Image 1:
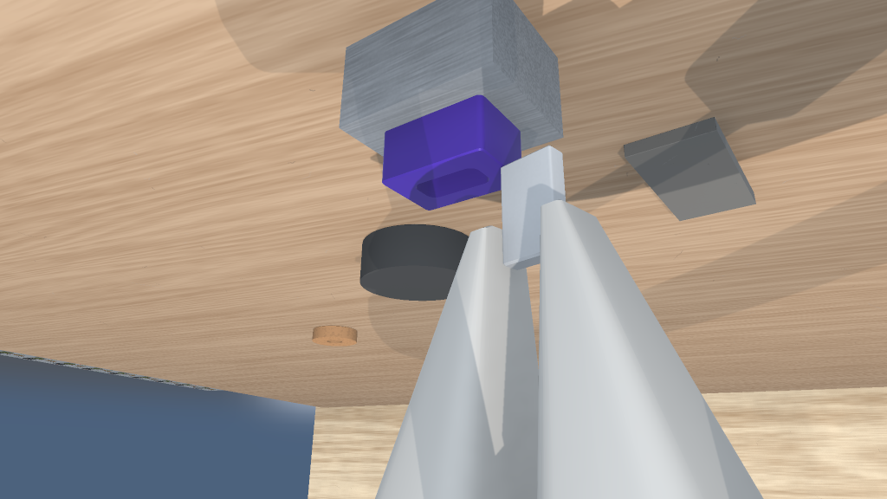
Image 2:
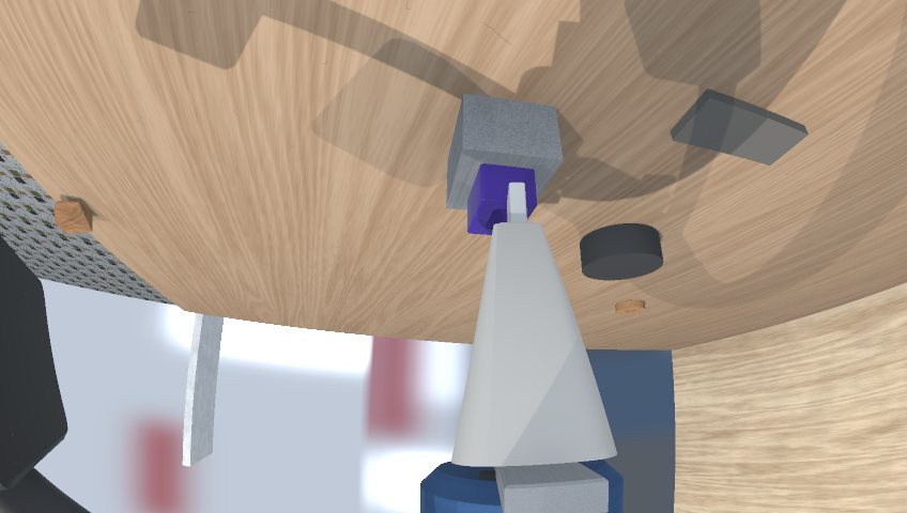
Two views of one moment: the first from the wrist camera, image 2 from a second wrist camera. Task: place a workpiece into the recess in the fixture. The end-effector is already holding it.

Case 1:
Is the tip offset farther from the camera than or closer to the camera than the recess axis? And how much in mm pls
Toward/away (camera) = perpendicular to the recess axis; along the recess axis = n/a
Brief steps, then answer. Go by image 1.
Image 1: tip at (530,159), recess at (451,183)
Image 2: tip at (515,192), recess at (500,220)
Let g be the gap along the axis, d the offset away from image 1's camera, and s the offset to the right in image 1
s ≈ 18.7 mm
In image 1 it looks -5.6 mm out along the axis: 0.89 g + 0.46 d - 0.03 s = -5.6
In image 2 it looks 5.3 mm across the axis (right is positive): 0.71 d + 0.7 s = 5.3
Solving: g = 0.0 mm, d = -11.0 mm
Answer: 11.0 mm closer

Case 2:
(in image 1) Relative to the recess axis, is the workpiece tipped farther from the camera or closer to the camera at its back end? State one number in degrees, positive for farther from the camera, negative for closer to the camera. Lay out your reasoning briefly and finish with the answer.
If it were straight, the workpiece would be seen about 60° from end-on
It's seen about 60° from end-on
Its back end leans 60 - 60 = 0°
Answer: 0

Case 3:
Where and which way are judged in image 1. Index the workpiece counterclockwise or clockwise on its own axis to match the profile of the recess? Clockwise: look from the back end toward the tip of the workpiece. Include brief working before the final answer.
Across its tip, its midline runs from (508,169) to (554,148)
Matched to the recess, that would run from (504,167) to (557,150)
So it's rolled about 12° counterclockwise
Answer: clockwise
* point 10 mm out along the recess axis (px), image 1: (451,220)
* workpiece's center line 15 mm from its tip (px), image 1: (533,219)
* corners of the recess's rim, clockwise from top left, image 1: (411,186), (473,166), (493,181), (432,199)
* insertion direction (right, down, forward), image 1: [0.01, -0.93, 0.36]
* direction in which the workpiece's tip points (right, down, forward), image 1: [0.01, -0.93, 0.36]
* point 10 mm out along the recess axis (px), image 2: (500,245)
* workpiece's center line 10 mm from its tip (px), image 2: (516,220)
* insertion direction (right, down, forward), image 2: [0.02, -0.94, 0.35]
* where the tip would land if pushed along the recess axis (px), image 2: (515,192)
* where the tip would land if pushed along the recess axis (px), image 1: (530,158)

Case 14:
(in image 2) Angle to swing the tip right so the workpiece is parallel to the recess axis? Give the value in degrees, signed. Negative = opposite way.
0

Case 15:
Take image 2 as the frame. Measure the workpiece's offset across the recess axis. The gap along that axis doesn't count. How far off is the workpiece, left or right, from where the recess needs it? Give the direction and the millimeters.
5.7 mm right
